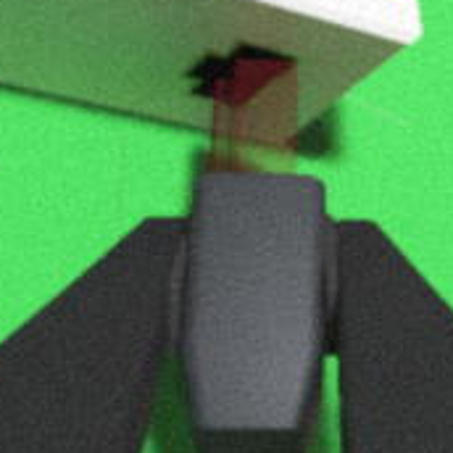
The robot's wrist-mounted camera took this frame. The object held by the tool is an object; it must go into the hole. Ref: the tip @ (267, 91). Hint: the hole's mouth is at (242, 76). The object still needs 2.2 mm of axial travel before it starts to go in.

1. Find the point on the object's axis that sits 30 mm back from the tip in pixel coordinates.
(254, 354)
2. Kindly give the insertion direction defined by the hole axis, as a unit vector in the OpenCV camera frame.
[-0.07, -0.81, 0.58]
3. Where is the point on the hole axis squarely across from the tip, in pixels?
(242, 93)
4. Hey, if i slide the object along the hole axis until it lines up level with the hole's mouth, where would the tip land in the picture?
(266, 74)
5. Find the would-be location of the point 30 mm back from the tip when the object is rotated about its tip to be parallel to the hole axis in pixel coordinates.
(279, 371)
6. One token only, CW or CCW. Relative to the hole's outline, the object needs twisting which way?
CW
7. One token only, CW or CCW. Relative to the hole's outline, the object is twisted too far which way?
CCW
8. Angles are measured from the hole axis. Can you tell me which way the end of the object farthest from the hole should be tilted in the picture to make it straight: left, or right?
Right
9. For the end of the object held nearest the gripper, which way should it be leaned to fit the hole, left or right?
right
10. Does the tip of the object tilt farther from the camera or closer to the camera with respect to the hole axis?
Farther
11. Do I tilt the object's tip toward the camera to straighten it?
Yes.
